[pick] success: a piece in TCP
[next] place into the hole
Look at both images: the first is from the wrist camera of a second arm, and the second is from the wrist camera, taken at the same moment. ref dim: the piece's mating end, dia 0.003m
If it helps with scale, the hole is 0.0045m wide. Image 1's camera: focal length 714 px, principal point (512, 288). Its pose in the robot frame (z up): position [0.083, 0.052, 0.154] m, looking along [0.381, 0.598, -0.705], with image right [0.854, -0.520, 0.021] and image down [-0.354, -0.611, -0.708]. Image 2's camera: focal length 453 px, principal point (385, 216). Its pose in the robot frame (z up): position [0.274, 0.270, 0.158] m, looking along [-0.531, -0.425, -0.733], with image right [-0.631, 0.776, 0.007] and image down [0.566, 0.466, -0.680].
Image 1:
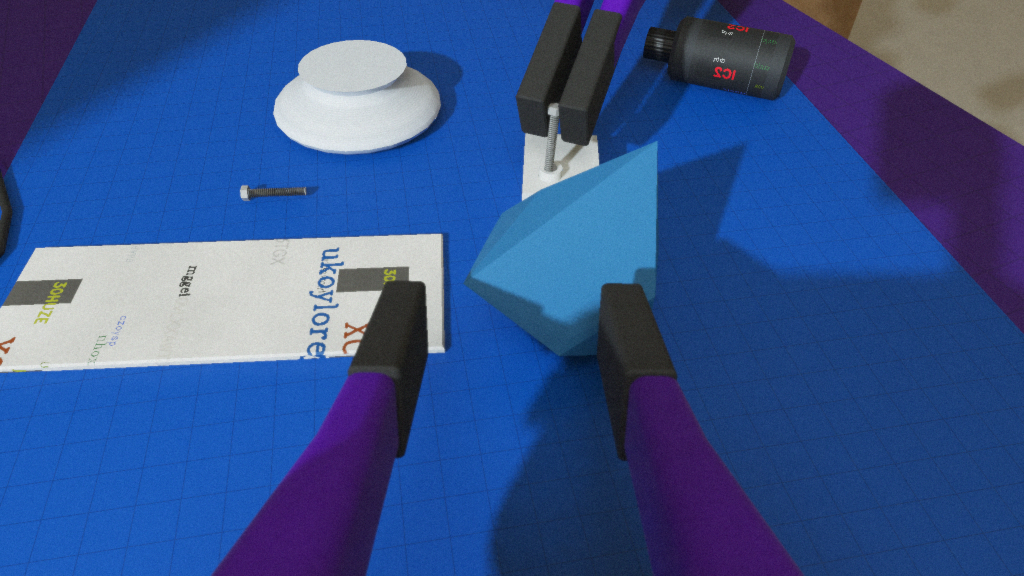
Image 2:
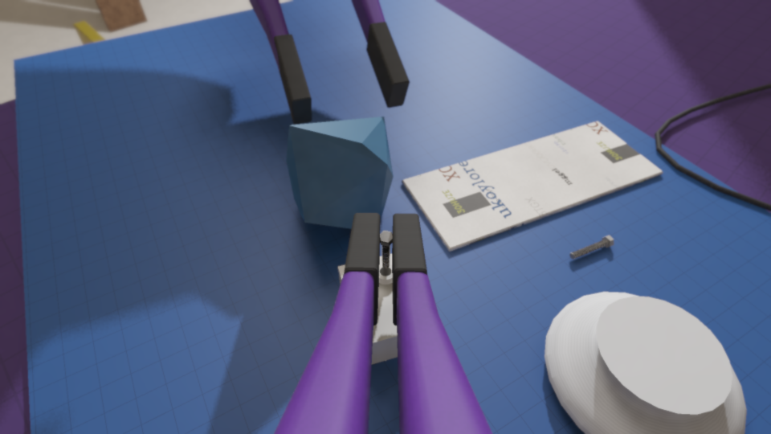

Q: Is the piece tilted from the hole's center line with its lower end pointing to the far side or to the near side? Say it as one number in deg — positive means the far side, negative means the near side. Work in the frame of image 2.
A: 10
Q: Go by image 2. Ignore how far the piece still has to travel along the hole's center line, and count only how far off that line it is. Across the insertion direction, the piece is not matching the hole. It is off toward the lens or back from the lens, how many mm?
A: Back from the lens, 2.5 mm.
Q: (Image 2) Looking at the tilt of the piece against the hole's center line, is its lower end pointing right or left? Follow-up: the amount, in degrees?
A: 0°
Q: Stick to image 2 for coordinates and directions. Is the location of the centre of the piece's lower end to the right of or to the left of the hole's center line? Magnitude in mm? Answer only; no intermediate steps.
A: 0.1 mm right
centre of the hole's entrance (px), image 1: (550, 167)
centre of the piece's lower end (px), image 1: (548, 170)
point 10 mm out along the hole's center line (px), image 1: (552, 141)
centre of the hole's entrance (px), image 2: (385, 271)
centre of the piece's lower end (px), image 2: (385, 265)
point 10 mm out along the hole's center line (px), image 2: (385, 254)
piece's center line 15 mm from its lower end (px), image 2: (386, 246)
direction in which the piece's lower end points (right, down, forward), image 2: [0.00, 0.54, 0.84]
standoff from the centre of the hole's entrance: 0.4 mm
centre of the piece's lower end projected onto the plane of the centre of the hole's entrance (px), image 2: (385, 265)
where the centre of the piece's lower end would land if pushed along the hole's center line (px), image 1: (548, 171)
